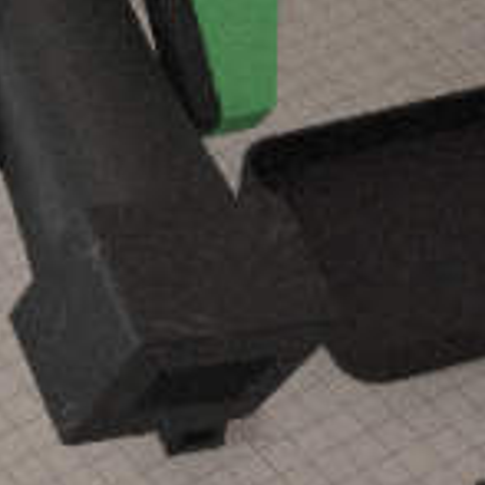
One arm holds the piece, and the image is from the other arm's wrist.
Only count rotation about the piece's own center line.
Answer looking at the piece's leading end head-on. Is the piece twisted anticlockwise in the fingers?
No
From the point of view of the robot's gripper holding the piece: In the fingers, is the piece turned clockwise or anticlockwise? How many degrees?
Anticlockwise, 18°
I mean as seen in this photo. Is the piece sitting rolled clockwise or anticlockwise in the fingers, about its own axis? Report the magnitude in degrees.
Clockwise, 18°
